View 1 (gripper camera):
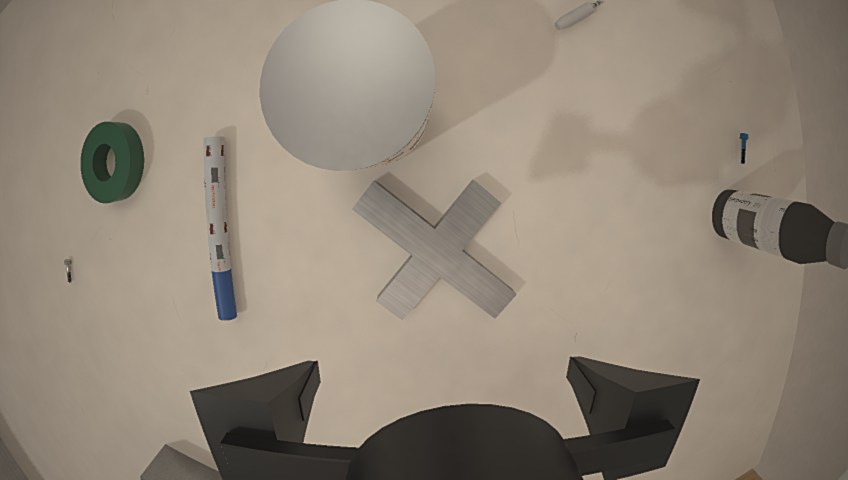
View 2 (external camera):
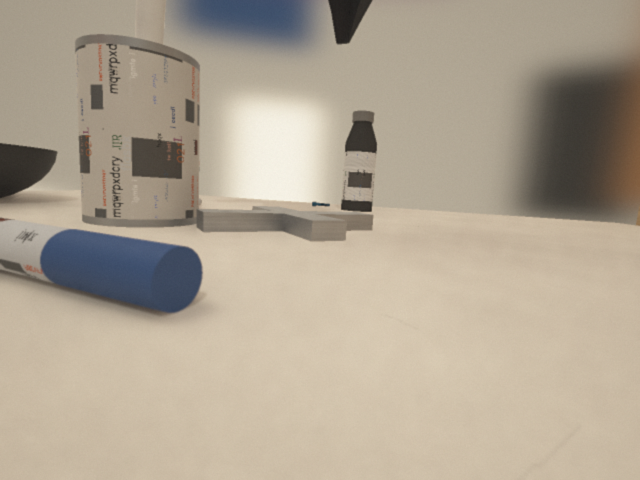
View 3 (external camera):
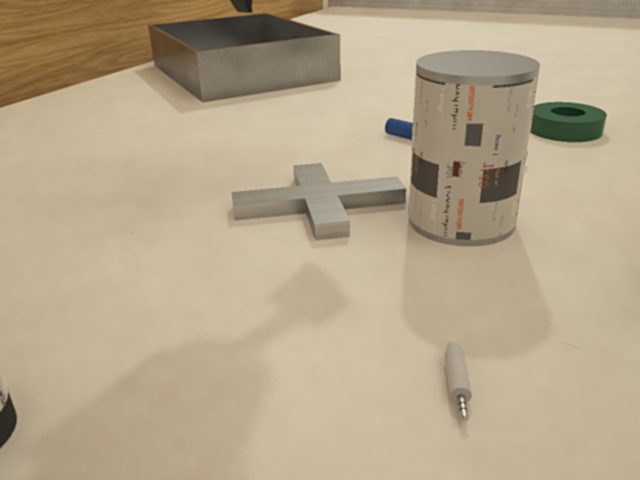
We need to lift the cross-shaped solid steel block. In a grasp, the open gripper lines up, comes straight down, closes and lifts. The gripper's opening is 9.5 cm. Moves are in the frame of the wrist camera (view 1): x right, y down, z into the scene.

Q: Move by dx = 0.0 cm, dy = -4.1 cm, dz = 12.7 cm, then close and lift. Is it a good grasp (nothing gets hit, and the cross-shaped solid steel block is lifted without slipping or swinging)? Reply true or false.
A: true

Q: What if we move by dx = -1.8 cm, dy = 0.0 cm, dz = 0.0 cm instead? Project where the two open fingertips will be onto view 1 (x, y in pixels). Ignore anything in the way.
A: (274, 367) and (522, 370)

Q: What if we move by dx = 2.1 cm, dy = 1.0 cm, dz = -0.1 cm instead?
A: (374, 400) and (612, 386)

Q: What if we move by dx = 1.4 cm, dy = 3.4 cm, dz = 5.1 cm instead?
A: (375, 400) and (553, 394)

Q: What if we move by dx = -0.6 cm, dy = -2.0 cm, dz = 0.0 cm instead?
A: (302, 319) and (557, 318)

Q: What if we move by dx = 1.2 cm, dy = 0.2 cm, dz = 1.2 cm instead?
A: (356, 367) and (583, 360)

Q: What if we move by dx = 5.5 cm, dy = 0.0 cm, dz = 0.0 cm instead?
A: (467, 374) and (678, 353)

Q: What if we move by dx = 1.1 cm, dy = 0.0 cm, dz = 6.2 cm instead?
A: (370, 334) and (545, 330)

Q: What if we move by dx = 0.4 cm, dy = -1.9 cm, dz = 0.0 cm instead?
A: (327, 323) and (580, 319)
